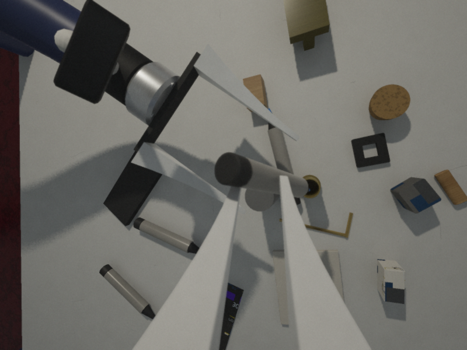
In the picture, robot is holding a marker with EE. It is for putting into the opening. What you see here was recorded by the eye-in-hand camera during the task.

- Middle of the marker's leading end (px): (309, 190)
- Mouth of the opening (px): (309, 188)
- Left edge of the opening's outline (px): (300, 188)
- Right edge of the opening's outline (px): (319, 188)
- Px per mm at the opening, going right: 1.0
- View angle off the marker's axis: 20°
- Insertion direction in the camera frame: [0.31, -0.04, 0.95]
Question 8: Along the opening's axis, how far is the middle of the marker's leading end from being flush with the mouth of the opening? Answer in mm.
Can't tell exactly from nearly end-on: probably 8 to 36 mm. A look from the side would settle it.
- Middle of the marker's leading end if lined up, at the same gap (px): (309, 191)
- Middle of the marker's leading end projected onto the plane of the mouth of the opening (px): (309, 187)
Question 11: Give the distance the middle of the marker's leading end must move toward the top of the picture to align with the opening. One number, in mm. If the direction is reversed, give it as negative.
-1
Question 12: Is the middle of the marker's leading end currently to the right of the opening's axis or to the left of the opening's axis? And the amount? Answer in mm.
0 mm
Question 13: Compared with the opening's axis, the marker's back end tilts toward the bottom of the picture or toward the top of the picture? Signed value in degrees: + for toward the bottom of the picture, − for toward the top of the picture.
-10
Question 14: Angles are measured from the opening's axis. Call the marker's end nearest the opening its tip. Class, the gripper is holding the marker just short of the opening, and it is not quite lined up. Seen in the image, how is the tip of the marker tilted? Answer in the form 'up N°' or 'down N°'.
down 10°
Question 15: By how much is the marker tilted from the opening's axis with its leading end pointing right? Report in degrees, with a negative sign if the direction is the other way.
+19
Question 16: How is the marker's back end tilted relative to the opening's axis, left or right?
Left
